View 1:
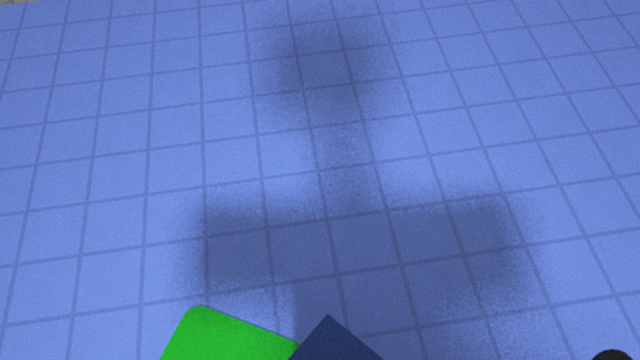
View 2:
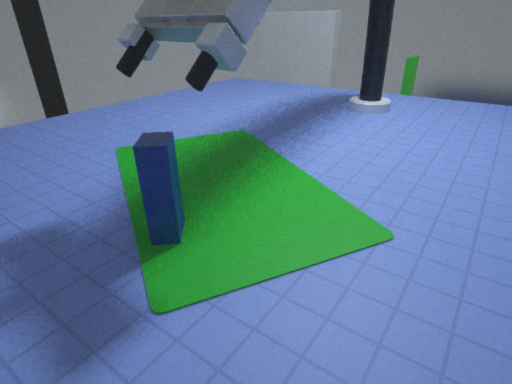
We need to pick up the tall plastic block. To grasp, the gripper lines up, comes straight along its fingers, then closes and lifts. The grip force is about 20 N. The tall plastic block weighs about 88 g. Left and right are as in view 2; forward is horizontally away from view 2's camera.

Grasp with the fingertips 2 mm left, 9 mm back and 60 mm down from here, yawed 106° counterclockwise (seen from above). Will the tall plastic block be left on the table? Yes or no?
No

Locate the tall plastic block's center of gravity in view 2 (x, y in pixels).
(162, 189)
